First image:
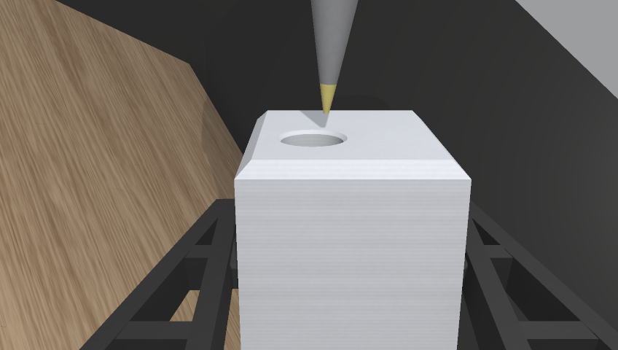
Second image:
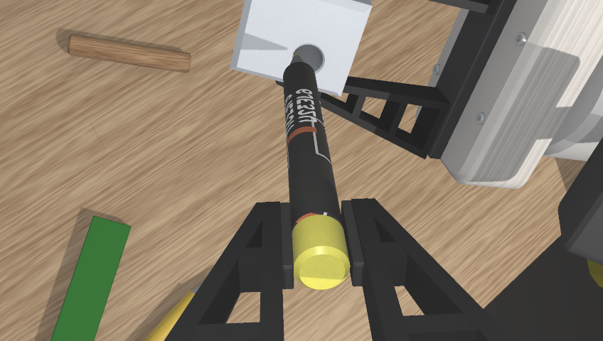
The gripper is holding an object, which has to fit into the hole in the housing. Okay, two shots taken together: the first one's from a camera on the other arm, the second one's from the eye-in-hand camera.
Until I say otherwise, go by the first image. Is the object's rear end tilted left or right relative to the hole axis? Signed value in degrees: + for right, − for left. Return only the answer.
+3.5
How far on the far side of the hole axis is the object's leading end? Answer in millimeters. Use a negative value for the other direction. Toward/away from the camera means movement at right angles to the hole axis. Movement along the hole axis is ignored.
+4.6
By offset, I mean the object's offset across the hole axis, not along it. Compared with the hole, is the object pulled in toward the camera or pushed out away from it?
Pushed out
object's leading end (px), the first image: (326, 113)
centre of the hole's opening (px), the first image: (312, 137)
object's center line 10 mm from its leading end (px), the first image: (330, 56)
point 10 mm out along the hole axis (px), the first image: (312, 79)
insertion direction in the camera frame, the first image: [0.00, 0.95, 0.30]
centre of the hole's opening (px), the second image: (307, 60)
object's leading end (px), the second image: (296, 53)
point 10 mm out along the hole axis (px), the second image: (307, 71)
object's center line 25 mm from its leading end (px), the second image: (299, 81)
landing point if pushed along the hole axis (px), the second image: (296, 50)
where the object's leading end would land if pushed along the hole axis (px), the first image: (325, 131)
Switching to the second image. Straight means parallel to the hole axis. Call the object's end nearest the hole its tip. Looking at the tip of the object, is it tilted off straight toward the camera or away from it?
Away
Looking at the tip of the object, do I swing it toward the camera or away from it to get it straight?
Toward
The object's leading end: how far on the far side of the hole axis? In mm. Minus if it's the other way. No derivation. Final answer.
-3.6
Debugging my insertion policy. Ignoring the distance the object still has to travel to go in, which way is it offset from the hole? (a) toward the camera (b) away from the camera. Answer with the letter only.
a
